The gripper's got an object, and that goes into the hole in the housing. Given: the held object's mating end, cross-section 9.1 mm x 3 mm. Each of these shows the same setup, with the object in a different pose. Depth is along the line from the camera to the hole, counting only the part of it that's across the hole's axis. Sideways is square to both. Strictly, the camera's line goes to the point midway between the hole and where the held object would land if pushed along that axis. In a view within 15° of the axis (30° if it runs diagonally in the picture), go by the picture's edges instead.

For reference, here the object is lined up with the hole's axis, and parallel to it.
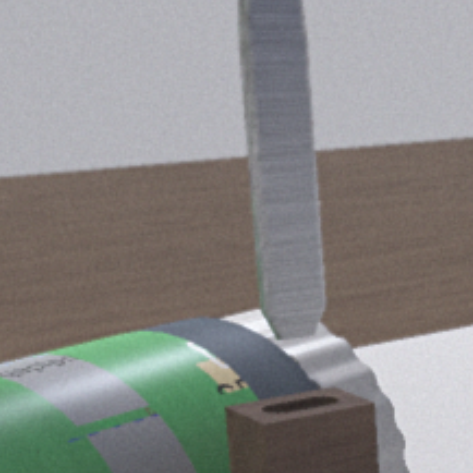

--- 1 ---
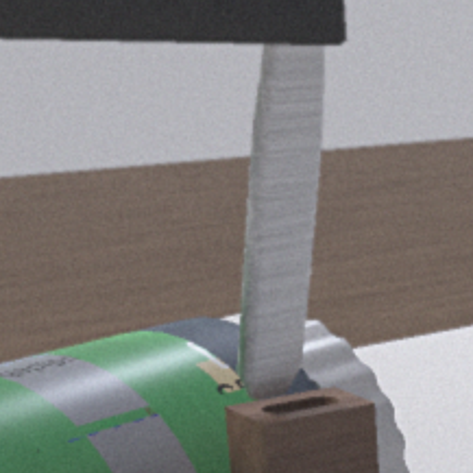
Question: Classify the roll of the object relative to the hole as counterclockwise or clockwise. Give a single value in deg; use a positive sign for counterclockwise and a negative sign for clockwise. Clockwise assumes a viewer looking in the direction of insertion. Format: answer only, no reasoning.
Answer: 3.1

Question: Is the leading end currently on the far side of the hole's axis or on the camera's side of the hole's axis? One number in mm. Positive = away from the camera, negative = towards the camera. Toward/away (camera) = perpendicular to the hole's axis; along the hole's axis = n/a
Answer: -2.9

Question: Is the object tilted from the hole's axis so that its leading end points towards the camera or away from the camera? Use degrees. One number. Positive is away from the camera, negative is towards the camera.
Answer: 15.9

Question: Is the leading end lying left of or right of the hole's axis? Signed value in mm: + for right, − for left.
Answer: -4.1

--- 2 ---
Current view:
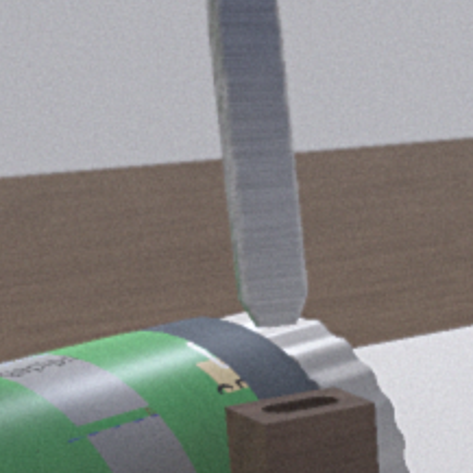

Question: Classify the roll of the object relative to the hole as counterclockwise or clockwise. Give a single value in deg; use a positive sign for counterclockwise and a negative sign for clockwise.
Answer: -8.7

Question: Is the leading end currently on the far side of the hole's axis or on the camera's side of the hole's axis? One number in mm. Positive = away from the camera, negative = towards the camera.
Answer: -1.4

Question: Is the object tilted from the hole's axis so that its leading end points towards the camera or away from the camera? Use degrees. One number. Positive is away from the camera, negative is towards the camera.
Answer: -2.2

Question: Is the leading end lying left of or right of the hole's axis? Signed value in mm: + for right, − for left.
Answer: -2.3

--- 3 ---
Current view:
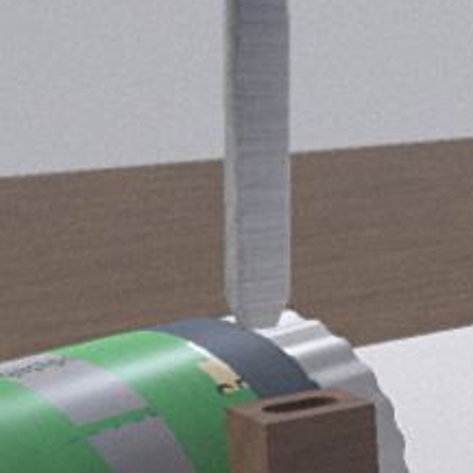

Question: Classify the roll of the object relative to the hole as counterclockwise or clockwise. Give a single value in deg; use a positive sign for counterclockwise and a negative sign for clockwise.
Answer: 11.1

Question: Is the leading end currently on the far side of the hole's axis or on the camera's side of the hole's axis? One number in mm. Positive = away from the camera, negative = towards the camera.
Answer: -6.4

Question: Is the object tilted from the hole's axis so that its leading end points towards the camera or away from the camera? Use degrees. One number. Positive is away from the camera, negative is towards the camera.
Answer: 0.0

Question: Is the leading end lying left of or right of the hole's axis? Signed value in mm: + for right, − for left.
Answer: -4.5

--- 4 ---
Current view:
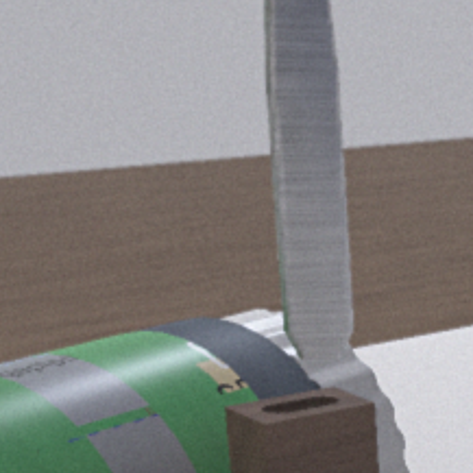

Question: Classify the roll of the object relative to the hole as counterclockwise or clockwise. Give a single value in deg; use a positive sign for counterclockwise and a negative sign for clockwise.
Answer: -23.8

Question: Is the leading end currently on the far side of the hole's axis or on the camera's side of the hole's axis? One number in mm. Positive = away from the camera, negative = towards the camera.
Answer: 1.7

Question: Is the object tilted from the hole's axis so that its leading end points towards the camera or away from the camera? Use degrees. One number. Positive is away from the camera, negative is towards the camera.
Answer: 0.6

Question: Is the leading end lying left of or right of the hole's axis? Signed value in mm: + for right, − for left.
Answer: 3.0

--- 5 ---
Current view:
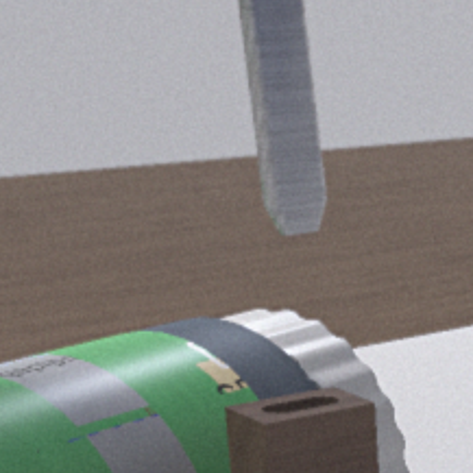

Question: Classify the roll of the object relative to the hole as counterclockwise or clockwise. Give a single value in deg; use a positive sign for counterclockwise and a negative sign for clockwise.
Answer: 8.8

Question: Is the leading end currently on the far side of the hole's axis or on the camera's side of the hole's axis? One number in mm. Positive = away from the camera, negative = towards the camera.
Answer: -1.4

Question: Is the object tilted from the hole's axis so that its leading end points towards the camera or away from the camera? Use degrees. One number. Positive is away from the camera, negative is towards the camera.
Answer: -4.1

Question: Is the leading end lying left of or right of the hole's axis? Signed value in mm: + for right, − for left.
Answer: 1.4

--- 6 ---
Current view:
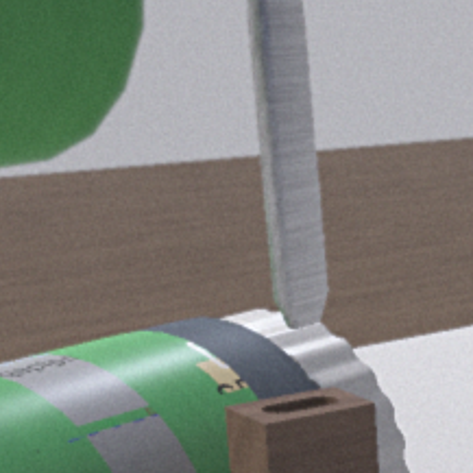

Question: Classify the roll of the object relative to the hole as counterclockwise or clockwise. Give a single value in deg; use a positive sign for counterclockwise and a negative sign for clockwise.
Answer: 21.5

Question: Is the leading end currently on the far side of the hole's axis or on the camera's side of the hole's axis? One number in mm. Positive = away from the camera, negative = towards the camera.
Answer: -1.4

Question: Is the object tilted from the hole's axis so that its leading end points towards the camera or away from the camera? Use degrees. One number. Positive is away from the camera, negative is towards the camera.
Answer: -1.4

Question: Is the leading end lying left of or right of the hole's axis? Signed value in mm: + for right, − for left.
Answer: 1.1

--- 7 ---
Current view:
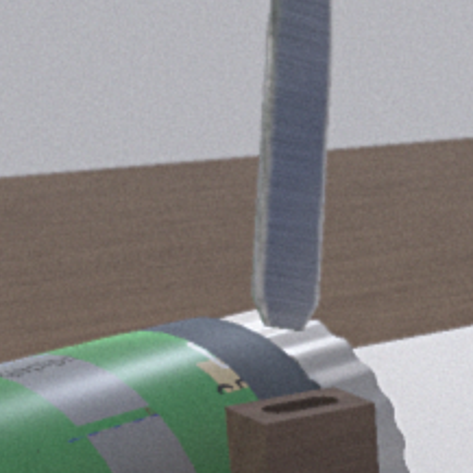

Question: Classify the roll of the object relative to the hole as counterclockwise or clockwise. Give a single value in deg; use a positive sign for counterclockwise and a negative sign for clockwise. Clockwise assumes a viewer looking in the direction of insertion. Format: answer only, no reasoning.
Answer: -4.1

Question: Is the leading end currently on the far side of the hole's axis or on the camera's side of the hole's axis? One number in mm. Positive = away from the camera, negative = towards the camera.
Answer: -1.0

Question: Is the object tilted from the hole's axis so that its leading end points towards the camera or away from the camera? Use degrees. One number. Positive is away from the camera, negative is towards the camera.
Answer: -20.2

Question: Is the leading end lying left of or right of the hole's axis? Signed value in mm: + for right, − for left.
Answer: -1.4
